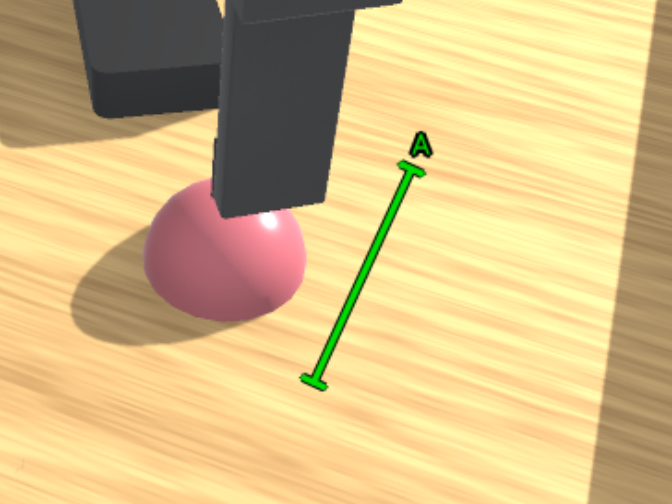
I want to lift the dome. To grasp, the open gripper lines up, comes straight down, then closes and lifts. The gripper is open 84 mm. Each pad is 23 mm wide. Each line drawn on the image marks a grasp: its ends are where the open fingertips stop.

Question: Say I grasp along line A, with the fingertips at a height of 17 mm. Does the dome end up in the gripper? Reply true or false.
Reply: false
